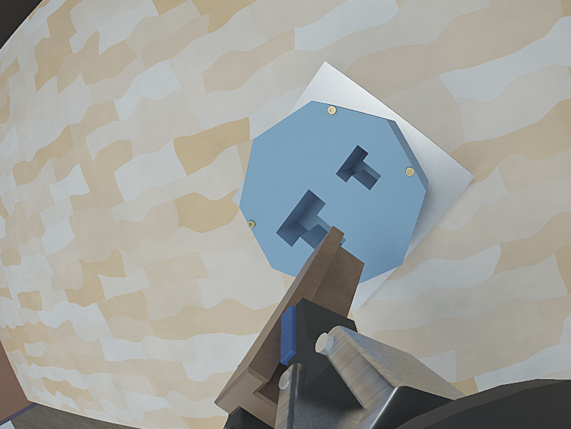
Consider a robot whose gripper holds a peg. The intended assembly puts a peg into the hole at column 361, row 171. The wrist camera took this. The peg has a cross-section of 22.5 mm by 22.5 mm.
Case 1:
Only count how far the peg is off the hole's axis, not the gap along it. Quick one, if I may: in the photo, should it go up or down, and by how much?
Up, 30.0 mm

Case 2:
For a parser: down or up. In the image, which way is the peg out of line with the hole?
down

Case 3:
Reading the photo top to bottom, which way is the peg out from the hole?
Toward the bottom

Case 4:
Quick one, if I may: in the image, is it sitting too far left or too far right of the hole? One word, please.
right

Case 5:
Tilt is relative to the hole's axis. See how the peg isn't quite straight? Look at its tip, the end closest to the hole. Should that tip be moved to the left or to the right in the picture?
Right

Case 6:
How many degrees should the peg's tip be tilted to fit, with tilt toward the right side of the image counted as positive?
4.1°

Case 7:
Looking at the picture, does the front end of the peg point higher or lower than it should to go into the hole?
higher
